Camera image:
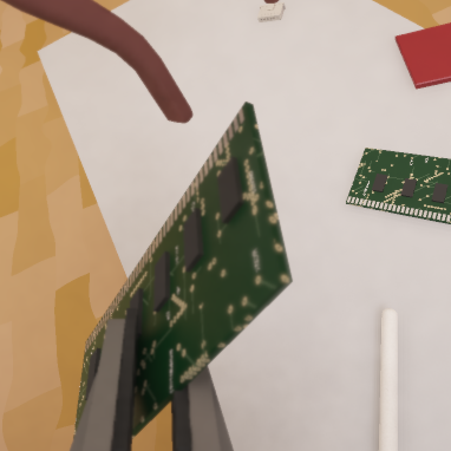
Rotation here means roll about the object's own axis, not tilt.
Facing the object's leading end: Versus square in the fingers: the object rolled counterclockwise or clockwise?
counterclockwise

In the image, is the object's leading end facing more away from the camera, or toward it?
away

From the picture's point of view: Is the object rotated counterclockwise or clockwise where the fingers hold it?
clockwise

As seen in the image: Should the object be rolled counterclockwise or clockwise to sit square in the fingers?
counterclockwise
